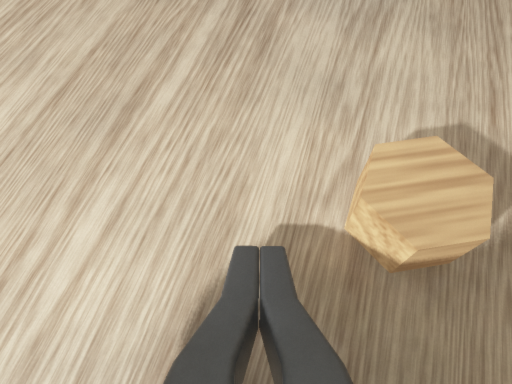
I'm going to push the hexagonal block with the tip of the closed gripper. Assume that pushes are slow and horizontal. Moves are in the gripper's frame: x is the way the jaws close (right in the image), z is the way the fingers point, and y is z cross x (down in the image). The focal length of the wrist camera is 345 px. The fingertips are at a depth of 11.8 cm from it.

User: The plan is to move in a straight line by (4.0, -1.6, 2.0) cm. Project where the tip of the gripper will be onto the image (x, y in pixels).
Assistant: (365, 196)

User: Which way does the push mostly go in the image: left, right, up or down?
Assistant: right

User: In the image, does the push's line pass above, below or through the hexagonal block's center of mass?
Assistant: Above it

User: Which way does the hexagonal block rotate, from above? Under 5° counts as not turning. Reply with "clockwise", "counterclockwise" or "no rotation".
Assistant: clockwise
